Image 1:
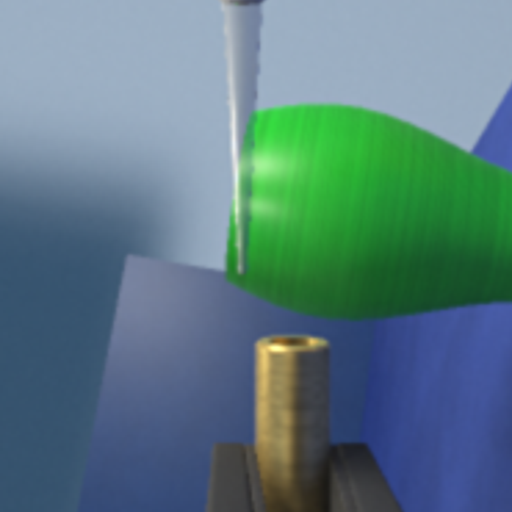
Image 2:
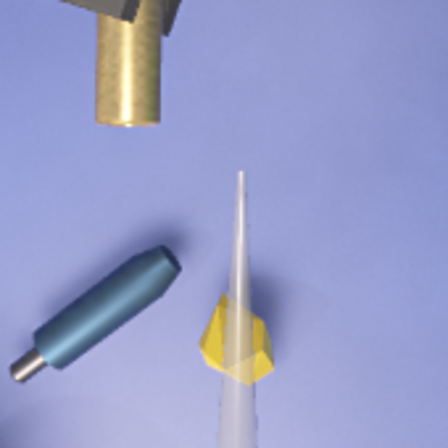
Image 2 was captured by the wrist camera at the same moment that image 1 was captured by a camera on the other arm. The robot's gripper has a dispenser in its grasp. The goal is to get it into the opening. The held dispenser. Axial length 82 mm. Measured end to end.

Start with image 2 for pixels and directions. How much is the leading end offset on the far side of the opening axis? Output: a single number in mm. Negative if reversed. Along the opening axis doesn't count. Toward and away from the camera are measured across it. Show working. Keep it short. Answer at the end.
Image 2: leading end at (241, 171), opening at (127, 124)
Image 1: leading end at (242, 273), opening at (293, 341)
Let g be the gap along the axis, d the offset away from image 2's camera, and s the offset to the right in image 2
s ≈ 16.1 mm
In image 2 it looks 6.2 mm out along the axis: 1.0 g + 0.05 d = 6.2
In image 1 it looks -7.3 mm across the axis (right is positive): 0.98 d + 0.18 s = -7.3
Solving: g = 6.7 mm, d = -10.4 mm
So: -10.4
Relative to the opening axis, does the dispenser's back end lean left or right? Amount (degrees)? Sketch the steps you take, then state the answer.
Leading end at (241, 171)
30 mm back along its center line: (238, 391)
If it were straight, that would be at (238, 391)
The difference has a component of 0.0 px right
At about 7.42 px/mm, that's 0.0 / 7.42 = 0.0 mm
Its back end leans asin(0.0 / 30) = 0° that way
So: 0°
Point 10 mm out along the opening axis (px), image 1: (293, 264)
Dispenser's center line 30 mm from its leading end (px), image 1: (242, 69)
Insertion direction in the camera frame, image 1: [0.00, 1.00, -0.01]
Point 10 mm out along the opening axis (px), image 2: (126, 193)
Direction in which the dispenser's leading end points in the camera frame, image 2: [0.01, -1.00, -0.04]
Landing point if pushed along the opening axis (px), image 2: (242, 121)
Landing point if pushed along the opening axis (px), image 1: (242, 319)
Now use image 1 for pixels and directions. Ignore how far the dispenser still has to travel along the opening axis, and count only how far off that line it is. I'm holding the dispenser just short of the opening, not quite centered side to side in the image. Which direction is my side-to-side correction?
Rightward.
